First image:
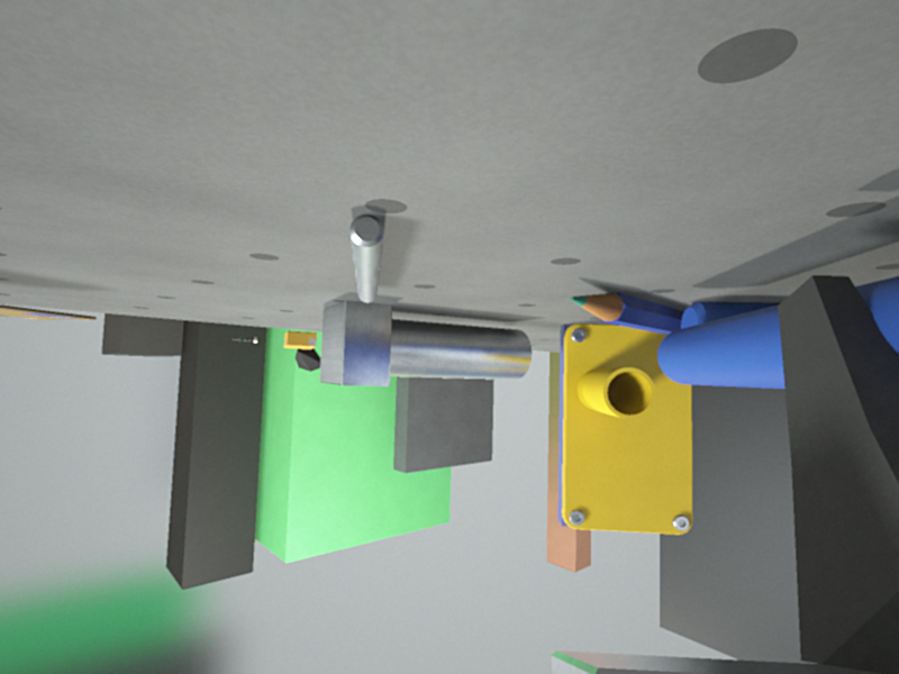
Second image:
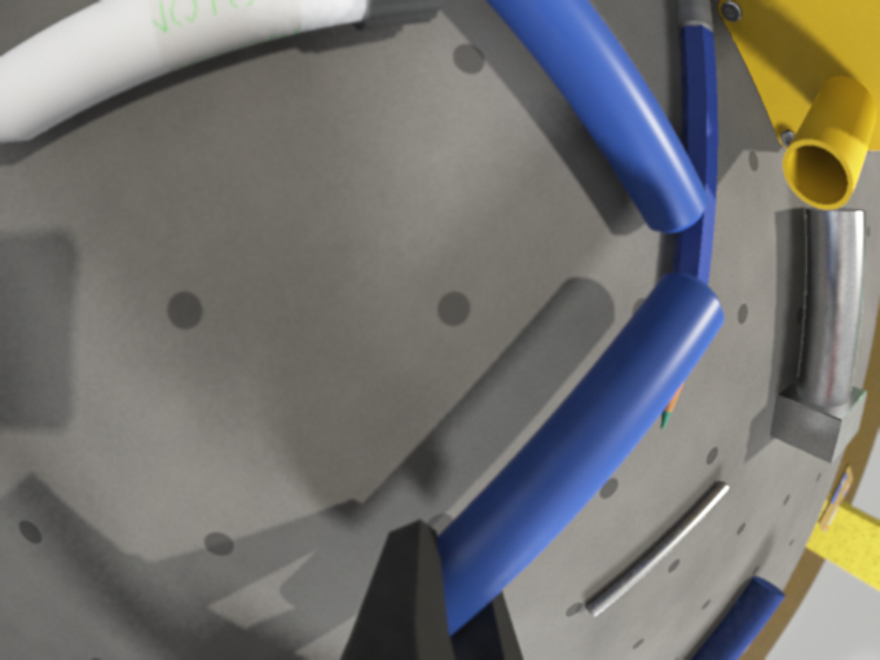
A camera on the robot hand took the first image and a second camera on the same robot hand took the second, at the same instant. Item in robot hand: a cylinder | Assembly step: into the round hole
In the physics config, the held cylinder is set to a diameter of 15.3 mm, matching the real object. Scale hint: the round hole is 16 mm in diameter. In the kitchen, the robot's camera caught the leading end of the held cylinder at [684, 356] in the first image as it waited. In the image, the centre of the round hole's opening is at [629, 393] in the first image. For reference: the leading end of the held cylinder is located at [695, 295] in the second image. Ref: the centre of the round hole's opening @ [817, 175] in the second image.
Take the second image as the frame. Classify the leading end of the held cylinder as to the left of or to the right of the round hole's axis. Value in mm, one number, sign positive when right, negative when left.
-9
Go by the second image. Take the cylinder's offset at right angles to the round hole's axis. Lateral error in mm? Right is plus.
-9 mm
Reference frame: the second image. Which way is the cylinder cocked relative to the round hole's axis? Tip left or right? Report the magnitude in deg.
Left, 2 degrees
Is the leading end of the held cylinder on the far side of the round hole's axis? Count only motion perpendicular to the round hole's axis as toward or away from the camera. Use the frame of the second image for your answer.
Yes
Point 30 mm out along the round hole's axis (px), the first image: [663, 397]
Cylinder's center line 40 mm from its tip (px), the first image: [768, 348]
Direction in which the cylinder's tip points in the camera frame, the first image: [0.12, 0.08, 0.99]
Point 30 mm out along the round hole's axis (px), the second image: [774, 257]
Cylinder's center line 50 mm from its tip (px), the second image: [529, 502]
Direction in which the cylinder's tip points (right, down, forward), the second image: [0.68, -0.73, 0.08]
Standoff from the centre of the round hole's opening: 44 mm
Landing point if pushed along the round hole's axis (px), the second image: [775, 175]
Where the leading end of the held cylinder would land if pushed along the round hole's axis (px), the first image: [629, 360]
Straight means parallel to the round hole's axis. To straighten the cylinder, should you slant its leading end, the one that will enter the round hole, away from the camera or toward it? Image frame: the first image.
toward
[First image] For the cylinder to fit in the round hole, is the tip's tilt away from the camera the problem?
Yes
